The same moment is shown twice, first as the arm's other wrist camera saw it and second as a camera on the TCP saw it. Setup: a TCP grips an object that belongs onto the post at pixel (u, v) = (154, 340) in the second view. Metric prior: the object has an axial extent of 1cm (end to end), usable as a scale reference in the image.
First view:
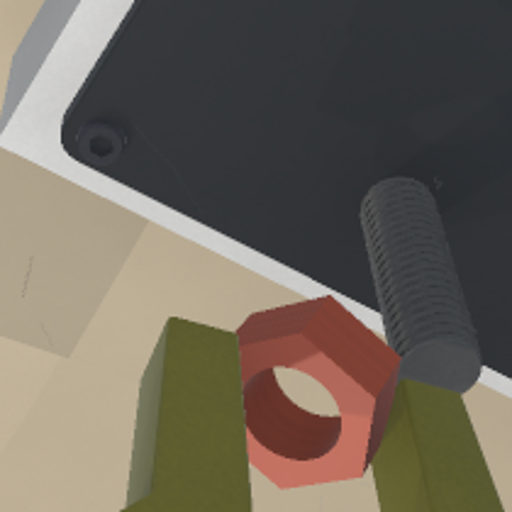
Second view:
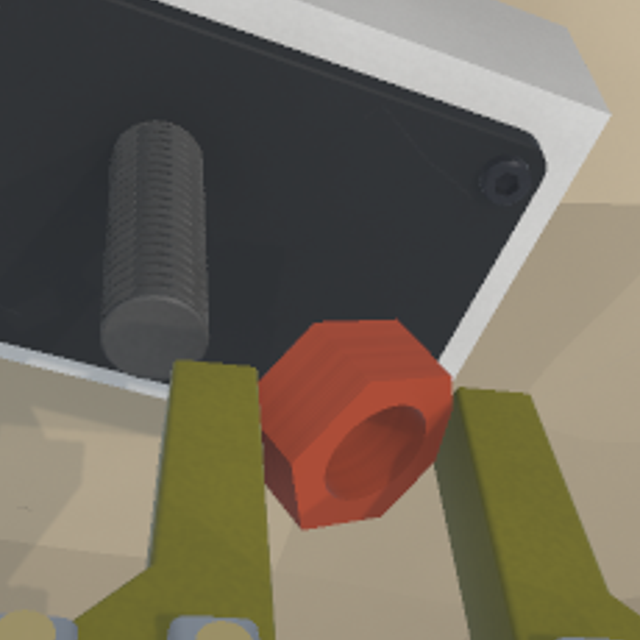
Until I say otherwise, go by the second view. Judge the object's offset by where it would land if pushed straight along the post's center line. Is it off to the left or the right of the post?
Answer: right
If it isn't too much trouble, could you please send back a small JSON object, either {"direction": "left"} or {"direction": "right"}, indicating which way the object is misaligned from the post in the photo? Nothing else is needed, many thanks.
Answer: {"direction": "right"}
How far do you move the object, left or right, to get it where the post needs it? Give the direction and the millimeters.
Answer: 17 mm left
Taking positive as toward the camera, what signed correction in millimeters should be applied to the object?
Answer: +4 mm
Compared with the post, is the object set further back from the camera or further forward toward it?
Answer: Further back
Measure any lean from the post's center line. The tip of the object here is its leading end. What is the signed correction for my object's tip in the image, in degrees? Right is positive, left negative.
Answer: 28°
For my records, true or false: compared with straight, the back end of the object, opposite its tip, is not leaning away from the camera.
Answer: False
